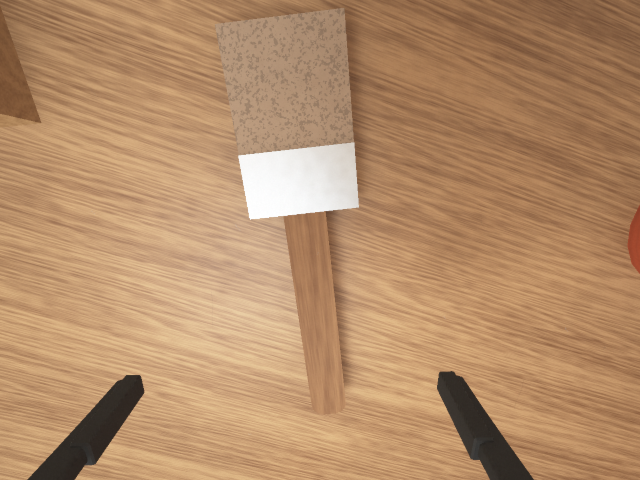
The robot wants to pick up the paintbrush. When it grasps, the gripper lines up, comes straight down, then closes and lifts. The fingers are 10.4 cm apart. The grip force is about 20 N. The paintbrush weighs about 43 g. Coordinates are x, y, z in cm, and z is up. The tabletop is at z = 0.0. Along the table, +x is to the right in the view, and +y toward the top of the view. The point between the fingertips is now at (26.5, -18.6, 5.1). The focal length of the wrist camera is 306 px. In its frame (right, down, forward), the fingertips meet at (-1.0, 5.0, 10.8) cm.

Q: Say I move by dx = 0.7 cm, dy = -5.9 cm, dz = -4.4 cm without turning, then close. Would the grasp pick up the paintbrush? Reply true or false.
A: false

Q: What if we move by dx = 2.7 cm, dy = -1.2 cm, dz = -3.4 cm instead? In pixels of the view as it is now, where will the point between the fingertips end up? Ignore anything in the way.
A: (354, 348)

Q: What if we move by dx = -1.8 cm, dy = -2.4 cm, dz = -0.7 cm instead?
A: (248, 416)

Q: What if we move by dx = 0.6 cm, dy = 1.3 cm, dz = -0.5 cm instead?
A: (308, 341)

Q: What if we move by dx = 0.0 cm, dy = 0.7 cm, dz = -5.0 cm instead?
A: (298, 296)

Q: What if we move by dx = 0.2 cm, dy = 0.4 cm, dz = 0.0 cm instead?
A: (297, 371)
